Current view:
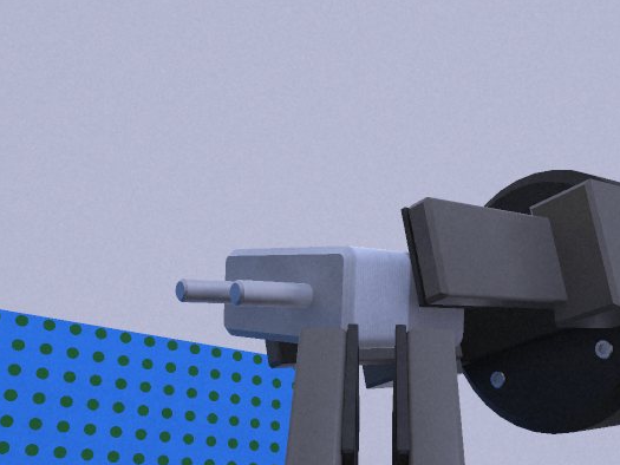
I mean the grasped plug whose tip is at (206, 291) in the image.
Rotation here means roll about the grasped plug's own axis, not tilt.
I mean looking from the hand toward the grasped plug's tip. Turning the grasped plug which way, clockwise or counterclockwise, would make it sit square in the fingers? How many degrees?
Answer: 18.5 degrees clockwise
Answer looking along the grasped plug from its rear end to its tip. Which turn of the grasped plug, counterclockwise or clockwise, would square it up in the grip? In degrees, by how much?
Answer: 18.5 degrees clockwise
